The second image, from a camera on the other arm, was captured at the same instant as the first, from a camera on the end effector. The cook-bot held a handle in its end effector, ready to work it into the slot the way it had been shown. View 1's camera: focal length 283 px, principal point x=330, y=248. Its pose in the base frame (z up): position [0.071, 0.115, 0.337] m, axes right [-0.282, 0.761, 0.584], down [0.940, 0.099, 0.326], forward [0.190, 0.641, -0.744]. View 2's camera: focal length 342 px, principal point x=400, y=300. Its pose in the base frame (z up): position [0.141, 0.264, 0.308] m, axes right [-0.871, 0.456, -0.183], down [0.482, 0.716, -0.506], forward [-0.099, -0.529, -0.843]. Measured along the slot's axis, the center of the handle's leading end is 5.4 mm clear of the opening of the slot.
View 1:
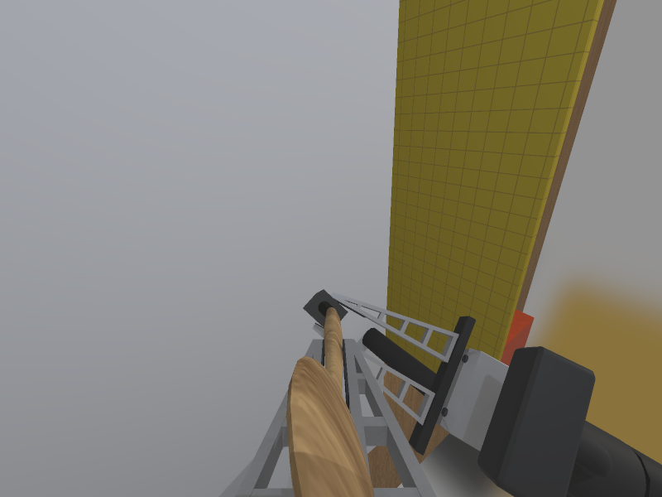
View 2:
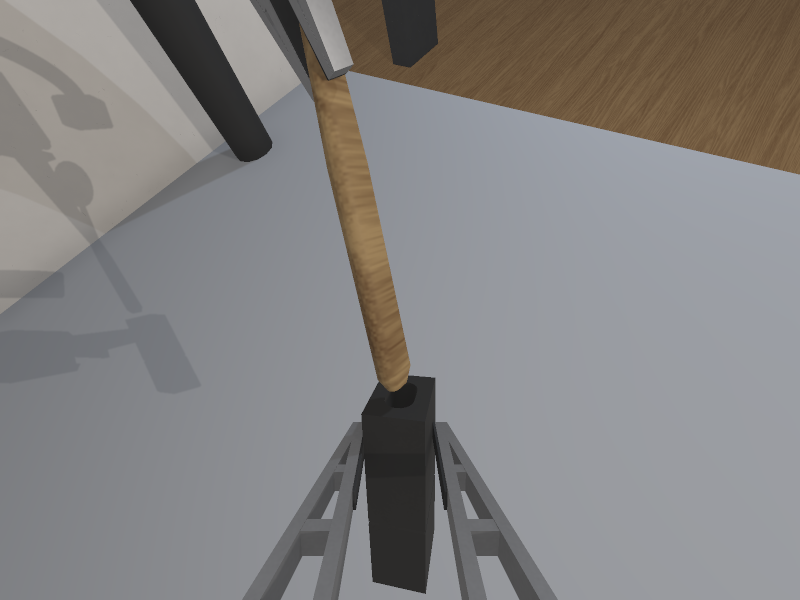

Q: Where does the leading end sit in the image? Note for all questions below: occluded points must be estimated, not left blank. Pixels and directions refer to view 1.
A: x=333, y=315
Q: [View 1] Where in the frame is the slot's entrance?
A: x=327, y=310
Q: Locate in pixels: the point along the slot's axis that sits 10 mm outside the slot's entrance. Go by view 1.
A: x=329, y=310
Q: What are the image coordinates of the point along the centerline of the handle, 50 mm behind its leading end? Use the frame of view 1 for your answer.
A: x=333, y=332
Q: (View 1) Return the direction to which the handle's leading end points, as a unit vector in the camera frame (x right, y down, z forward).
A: [0.01, 0.08, 1.00]
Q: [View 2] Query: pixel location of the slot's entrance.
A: x=401, y=394
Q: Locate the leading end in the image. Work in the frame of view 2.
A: x=397, y=385
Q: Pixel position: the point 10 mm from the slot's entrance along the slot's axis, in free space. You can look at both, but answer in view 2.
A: x=400, y=362
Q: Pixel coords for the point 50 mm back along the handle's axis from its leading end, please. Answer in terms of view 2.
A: x=353, y=192
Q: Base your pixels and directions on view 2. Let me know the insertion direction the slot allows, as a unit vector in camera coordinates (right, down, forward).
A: [0.02, 0.96, 0.29]
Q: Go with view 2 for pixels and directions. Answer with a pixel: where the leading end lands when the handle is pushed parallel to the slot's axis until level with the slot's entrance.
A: x=397, y=402
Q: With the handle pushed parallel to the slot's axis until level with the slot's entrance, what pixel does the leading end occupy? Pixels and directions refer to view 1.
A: x=332, y=314
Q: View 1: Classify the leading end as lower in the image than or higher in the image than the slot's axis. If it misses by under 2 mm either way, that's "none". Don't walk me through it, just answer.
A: lower
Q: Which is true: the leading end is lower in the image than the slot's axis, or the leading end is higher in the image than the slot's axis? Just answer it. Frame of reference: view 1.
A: lower
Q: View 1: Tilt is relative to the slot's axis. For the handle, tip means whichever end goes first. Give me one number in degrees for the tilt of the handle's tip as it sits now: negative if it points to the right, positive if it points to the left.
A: -8°
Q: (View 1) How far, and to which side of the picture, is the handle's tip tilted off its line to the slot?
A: 8° to the right
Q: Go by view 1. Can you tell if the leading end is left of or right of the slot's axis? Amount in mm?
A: right, 3.0 mm
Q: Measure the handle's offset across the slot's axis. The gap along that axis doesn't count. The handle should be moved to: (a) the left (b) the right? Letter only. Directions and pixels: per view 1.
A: a
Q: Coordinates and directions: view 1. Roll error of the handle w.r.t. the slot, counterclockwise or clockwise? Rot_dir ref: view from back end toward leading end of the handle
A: clockwise
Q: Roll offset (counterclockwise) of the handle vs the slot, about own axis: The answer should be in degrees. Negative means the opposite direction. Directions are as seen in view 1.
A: -21
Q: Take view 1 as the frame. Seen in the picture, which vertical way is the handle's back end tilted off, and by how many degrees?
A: Down, 7°
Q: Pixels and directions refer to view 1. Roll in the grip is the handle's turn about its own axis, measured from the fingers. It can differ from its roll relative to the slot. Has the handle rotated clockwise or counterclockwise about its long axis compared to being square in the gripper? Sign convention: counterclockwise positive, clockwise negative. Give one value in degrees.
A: 26
